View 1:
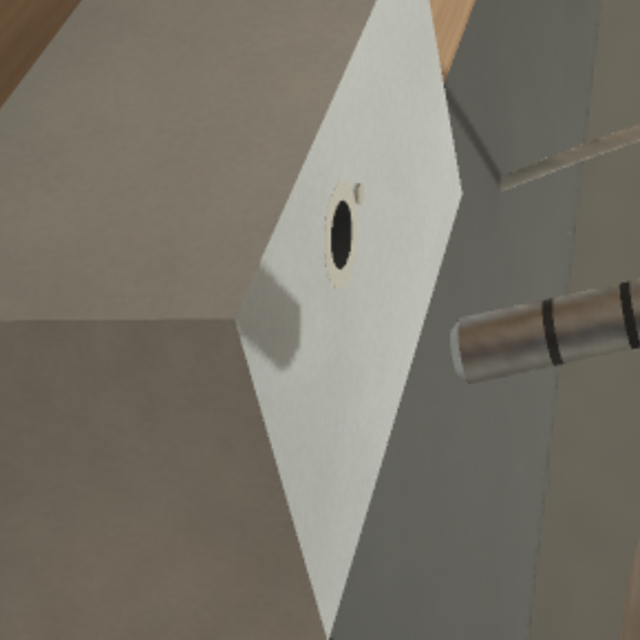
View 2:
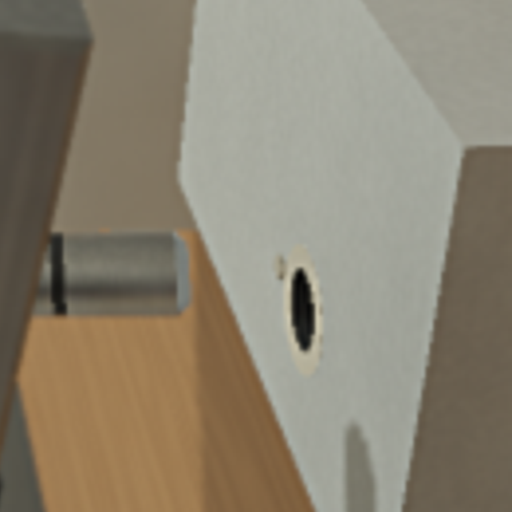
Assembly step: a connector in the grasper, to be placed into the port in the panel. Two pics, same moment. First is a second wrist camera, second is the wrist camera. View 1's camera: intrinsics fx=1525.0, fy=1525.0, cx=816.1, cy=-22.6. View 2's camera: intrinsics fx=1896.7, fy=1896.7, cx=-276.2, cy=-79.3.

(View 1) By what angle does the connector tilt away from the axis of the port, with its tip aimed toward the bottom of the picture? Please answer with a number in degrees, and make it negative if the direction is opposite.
+12

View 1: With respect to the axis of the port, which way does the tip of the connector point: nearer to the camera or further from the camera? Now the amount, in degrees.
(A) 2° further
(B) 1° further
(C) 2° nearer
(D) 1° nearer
C
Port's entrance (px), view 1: [341, 234]
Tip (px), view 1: [456, 353]
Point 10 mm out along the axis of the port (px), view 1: [444, 234]
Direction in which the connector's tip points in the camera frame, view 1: [-0.98, 0.20, -0.08]
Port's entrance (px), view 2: [302, 310]
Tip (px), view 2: [188, 273]
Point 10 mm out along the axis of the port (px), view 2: [177, 310]
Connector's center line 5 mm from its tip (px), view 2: [120, 274]
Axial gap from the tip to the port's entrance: 11.5 mm
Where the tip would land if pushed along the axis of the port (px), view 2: [343, 272]
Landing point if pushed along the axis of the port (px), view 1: [336, 354]

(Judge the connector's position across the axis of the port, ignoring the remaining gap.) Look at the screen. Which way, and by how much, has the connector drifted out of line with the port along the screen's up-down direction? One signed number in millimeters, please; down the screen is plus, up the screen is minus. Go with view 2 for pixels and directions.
-2.8 mm

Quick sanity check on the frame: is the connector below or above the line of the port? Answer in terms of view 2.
Above
